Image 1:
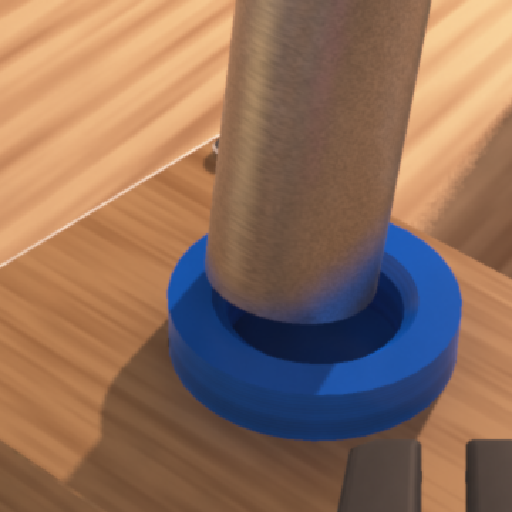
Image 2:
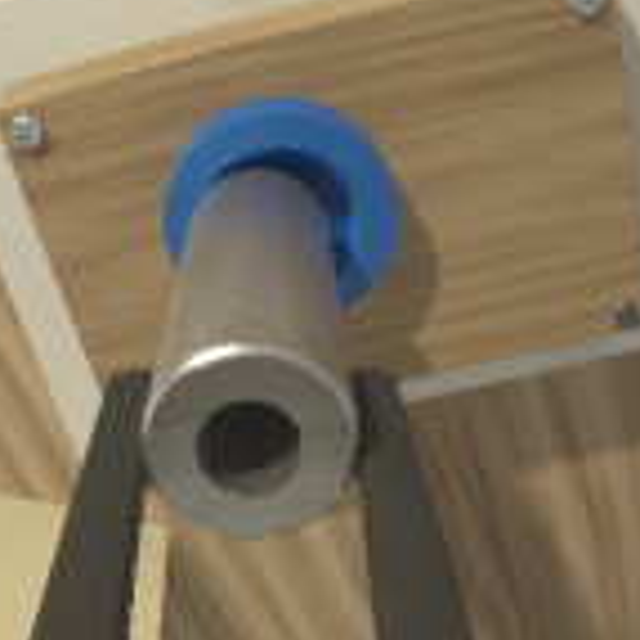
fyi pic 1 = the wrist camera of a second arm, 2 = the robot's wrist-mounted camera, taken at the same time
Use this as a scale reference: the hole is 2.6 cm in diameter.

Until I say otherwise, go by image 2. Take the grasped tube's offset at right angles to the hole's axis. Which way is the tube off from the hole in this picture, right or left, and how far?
Left, 4.1 mm
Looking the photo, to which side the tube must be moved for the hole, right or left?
Right
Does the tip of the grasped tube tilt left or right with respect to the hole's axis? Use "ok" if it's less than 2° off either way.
ok
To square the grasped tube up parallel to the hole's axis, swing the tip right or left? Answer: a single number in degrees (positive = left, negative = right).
+1
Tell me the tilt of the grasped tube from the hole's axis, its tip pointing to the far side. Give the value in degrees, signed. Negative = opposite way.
+8
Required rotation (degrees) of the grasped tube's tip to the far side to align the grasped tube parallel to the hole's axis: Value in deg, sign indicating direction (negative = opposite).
-8
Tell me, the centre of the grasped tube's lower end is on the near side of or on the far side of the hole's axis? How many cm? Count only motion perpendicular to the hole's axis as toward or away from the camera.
far side, 0.14 cm
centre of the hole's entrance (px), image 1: (315, 295)
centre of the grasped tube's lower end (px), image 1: (291, 273)
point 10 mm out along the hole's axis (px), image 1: (318, 240)
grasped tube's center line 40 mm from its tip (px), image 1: (330, 20)
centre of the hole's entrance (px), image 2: (281, 225)
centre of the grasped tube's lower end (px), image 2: (258, 237)
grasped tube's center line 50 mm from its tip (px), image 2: (253, 350)
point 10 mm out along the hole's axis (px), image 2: (282, 250)
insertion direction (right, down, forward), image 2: [0.00, -0.53, 0.85]
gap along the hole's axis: 0.19 cm
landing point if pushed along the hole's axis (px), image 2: (258, 232)
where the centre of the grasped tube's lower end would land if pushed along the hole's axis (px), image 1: (291, 284)
